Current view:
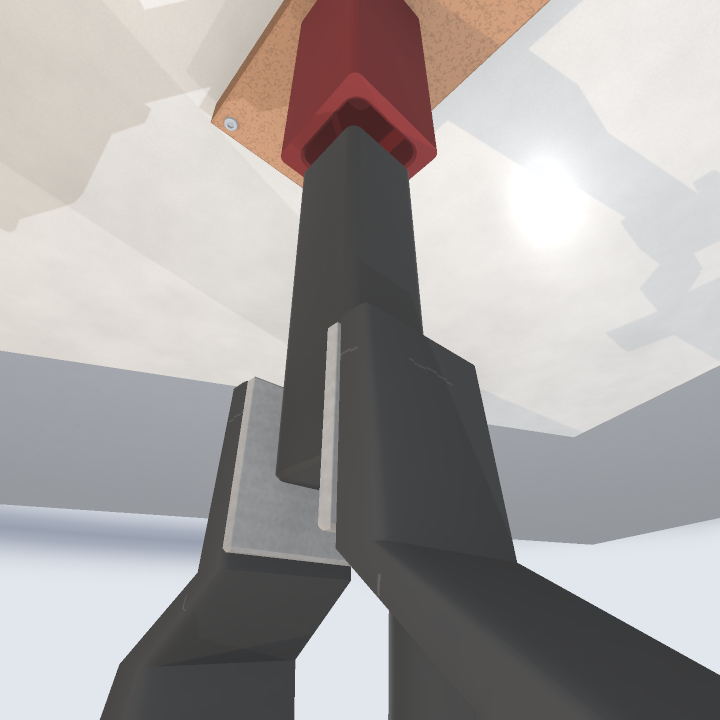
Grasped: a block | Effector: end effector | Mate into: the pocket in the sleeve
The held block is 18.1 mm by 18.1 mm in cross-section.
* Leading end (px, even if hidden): [356, 173]
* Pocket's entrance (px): [358, 155]
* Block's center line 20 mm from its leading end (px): [355, 236]
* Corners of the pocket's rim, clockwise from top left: [355, 93], [419, 153], [360, 204], [298, 157]
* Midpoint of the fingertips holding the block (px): [348, 379]
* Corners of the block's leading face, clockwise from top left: [353, 123], [408, 172], [358, 215], [304, 175]
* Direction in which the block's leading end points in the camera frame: [-0.01, -0.85, 0.52]
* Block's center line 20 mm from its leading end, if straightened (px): [355, 236]
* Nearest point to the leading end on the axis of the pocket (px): [358, 171]
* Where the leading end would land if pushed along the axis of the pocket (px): [356, 158]
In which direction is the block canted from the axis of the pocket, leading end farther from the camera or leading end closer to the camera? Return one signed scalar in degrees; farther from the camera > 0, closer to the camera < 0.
0
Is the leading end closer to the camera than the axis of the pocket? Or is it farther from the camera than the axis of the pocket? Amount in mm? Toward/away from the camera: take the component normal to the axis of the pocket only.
0.7 mm farther
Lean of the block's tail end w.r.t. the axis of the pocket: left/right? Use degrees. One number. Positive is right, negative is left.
1
